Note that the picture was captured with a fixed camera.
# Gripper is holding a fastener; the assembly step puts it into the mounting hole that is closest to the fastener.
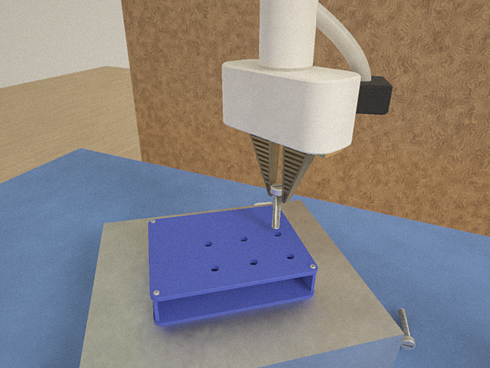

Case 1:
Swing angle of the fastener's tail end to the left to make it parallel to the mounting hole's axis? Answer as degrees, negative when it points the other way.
0.0

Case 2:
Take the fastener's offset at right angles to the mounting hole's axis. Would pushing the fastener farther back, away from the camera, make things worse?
Yes

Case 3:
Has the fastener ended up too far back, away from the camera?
Yes

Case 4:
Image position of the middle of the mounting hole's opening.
[277, 234]

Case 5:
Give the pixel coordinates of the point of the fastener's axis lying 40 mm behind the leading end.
[278, 193]

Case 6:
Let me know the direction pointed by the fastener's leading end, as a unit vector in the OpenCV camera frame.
[-0.02, 0.88, 0.47]

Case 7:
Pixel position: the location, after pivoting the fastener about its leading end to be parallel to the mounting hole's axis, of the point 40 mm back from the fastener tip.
[278, 193]
